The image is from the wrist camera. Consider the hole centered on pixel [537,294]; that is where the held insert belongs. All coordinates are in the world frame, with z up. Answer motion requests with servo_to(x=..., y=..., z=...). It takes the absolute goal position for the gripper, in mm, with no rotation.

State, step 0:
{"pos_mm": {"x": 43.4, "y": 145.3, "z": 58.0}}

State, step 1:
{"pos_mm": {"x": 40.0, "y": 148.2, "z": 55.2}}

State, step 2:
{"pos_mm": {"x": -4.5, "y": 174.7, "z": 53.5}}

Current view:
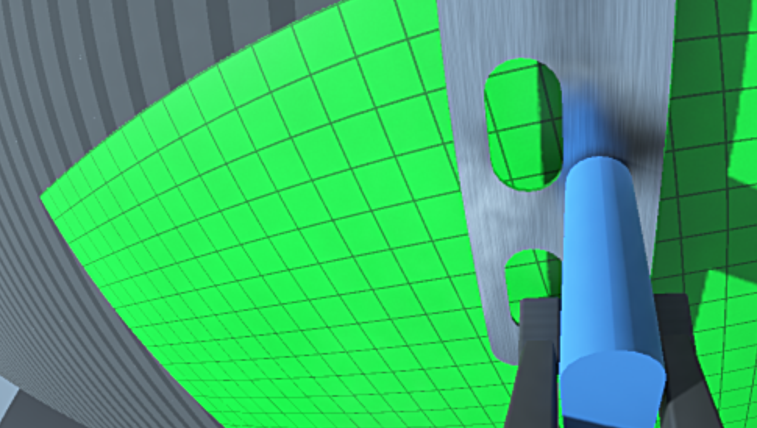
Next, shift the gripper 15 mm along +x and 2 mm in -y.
servo_to(x=10.5, y=172.7, z=53.5)
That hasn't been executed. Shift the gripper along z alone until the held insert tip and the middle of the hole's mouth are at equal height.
servo_to(x=-4.5, y=174.7, z=52.6)
